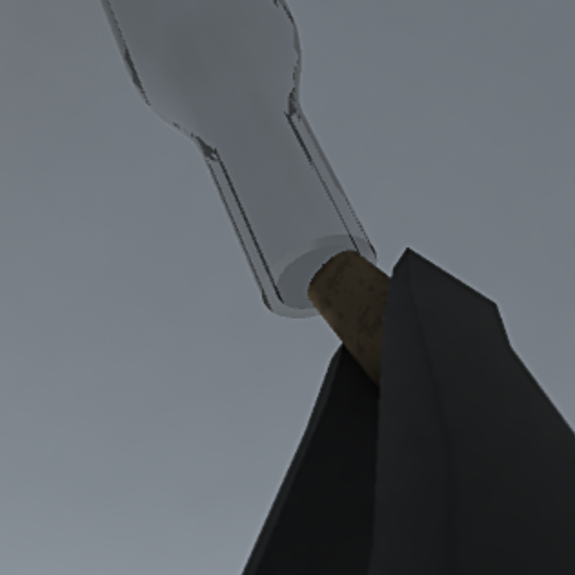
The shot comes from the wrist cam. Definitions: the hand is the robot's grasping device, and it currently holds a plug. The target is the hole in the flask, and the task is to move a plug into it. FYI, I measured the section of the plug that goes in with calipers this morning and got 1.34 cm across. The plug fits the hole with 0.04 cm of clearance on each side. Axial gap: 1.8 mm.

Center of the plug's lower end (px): (334, 277)
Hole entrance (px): (320, 278)
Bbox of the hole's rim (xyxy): [275, 245, 363, 308]
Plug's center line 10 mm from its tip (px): (377, 319)
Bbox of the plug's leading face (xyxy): [307, 250, 360, 303]
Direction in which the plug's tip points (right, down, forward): [-0.66, -0.63, 0.39]
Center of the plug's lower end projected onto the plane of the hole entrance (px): (330, 268)
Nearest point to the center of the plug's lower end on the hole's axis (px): (324, 286)

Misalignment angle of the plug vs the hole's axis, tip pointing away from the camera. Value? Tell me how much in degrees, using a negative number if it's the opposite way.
-6

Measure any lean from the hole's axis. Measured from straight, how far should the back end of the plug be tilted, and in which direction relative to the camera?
6°, toward the camera

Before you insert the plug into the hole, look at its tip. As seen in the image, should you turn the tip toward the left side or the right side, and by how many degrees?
The right side, 18 degrees

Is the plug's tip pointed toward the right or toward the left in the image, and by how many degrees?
Toward the left, 18°

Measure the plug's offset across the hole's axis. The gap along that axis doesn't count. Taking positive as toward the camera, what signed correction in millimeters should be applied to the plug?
-1.2 mm

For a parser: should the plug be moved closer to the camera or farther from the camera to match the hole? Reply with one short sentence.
It should be moved farther from the camera.
